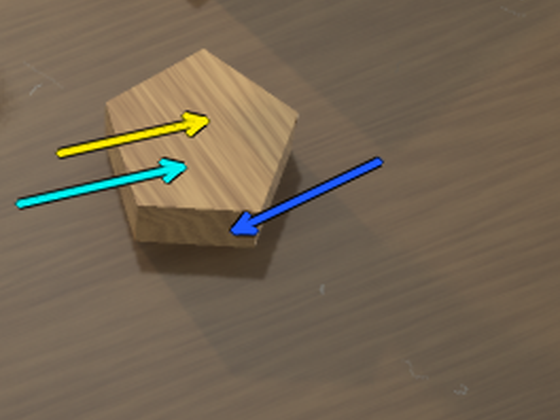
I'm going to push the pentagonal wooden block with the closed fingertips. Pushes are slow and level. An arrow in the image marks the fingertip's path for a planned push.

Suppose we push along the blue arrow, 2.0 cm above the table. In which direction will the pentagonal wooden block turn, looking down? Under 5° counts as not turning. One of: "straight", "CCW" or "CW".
CW
